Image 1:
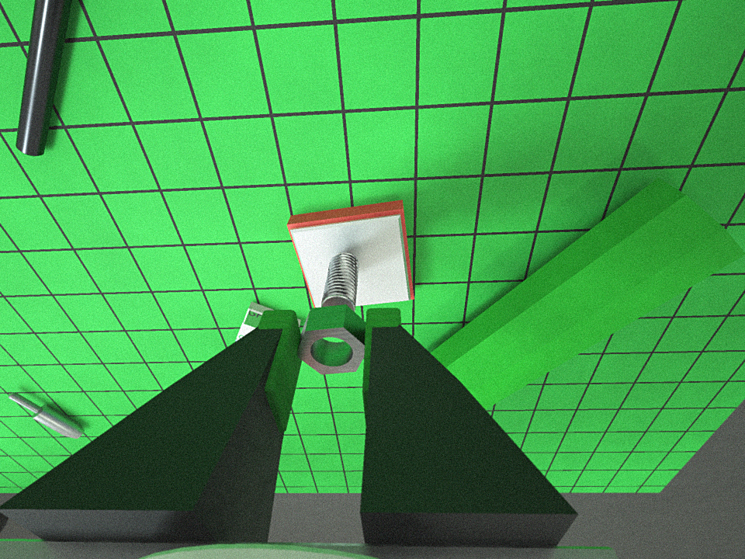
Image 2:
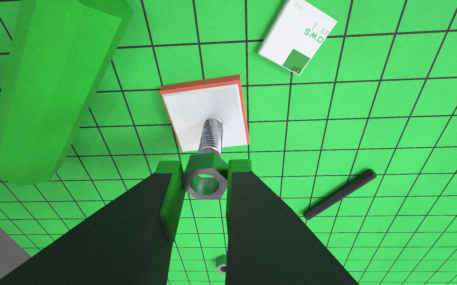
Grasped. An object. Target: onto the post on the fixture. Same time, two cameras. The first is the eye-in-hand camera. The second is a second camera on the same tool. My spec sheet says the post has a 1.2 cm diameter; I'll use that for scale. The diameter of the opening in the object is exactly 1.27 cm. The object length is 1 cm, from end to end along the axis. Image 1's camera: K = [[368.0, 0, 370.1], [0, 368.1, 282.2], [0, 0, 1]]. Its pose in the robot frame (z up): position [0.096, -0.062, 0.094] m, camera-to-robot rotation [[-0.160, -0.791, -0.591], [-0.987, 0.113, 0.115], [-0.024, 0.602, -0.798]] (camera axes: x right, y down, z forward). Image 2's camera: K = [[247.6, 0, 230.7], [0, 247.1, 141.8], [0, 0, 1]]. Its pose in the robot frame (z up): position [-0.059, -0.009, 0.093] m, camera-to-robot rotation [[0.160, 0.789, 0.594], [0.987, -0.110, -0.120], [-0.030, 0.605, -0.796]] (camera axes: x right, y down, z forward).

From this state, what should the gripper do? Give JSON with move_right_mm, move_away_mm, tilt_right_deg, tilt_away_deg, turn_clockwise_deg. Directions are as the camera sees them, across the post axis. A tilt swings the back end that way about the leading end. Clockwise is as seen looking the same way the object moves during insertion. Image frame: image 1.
{"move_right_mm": 0.0, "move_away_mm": 0.0, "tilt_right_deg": 0, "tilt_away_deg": 0, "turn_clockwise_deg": 0}
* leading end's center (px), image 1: [335, 328]
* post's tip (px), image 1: [337, 309]
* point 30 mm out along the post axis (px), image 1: [327, 381]
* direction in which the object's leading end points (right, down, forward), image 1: [0.03, -0.60, 0.80]
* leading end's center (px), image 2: [207, 168]
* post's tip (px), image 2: [209, 155]
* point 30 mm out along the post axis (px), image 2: [201, 204]
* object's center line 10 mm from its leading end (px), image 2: [204, 184]
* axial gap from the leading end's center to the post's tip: 9 mm
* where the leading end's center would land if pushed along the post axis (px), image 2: [209, 155]
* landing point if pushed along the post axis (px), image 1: [337, 309]
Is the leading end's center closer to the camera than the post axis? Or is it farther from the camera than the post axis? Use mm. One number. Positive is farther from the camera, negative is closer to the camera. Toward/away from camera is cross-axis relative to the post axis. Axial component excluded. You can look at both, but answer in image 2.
0
